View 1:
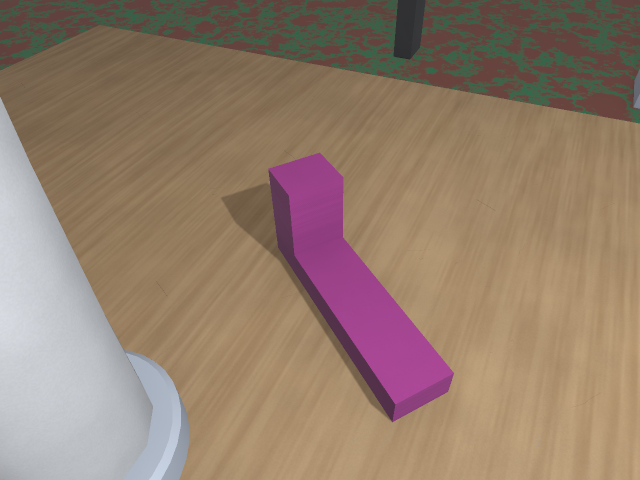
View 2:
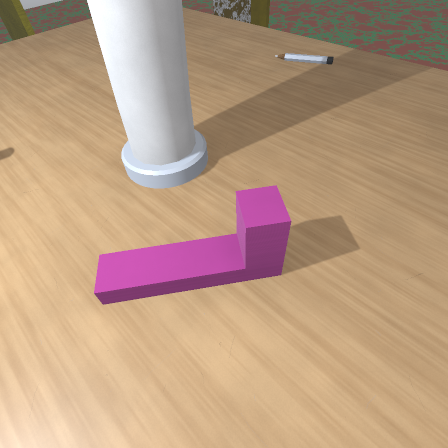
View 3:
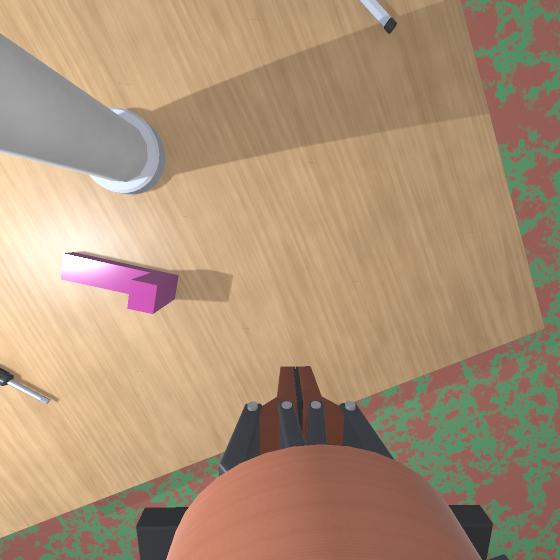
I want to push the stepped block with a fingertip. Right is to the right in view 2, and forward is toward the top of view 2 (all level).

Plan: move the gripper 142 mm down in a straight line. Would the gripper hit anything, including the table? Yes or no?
No
